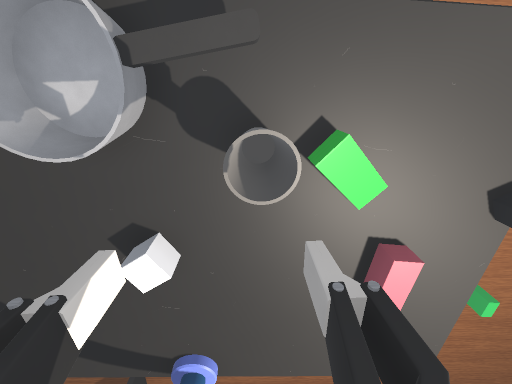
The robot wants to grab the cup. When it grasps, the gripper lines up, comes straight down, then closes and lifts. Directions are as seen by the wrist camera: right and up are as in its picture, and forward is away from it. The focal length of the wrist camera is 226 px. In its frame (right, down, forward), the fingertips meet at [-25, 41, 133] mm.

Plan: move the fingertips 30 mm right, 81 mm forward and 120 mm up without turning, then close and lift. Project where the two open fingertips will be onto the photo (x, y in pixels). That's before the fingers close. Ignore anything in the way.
[203, 110] and [317, 106]

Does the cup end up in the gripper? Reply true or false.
false
